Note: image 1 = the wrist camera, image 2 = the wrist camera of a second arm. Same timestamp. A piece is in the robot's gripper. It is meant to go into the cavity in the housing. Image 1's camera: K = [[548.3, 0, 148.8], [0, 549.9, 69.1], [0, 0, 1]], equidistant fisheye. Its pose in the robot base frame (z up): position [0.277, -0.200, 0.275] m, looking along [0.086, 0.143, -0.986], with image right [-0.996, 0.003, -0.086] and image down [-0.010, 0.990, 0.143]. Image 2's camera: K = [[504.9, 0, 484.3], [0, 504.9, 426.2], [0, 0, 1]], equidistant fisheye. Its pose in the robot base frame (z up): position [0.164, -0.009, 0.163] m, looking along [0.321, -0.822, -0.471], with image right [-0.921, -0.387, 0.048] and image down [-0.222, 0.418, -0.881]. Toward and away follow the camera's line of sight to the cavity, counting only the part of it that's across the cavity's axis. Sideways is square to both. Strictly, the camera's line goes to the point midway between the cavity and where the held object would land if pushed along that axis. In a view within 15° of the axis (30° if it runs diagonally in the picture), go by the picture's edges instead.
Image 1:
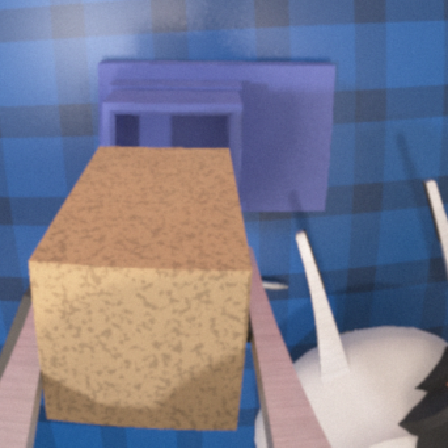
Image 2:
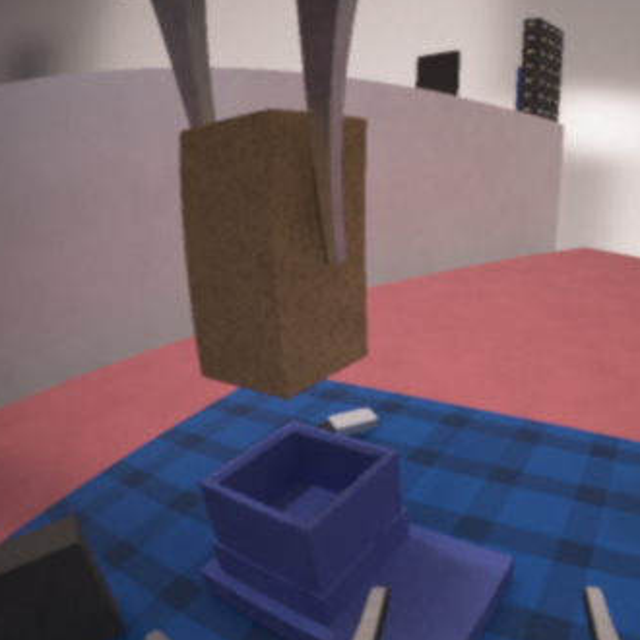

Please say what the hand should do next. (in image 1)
It's lined up and straight, so slide it straight in.

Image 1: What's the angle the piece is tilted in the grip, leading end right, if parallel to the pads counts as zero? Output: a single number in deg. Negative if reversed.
5
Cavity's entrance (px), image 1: [171, 171]
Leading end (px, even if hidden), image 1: [163, 207]
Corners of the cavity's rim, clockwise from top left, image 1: [114, 115], [230, 117], [226, 224], [116, 221]
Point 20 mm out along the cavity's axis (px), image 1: [169, 188]
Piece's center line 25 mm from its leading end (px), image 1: [158, 238]
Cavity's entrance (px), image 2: [298, 466]
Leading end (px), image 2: [284, 366]
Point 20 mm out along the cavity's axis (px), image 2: [291, 420]
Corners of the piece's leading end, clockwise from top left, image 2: [205, 377], [283, 341], [365, 357], [287, 400]
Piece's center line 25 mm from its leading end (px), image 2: [278, 297]
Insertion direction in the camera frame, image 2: [-0.05, 0.88, 0.47]
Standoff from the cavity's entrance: 41 mm
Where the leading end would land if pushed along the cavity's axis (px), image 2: [298, 464]
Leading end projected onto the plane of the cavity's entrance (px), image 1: [169, 169]
